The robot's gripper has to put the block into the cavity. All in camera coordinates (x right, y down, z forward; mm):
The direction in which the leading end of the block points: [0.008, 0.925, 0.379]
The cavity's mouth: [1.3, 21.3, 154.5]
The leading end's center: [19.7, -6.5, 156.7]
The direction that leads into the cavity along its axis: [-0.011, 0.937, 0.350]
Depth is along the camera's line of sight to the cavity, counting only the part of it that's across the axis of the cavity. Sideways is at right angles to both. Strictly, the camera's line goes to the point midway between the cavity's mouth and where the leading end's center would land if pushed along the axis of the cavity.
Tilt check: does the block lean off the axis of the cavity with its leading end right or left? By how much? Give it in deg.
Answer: right, 1°
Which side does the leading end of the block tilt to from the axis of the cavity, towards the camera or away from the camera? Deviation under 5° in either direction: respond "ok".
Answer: ok
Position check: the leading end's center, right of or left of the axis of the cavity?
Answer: right
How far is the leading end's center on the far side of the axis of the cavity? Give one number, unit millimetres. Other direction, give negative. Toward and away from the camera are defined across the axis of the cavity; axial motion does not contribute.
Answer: 13.2
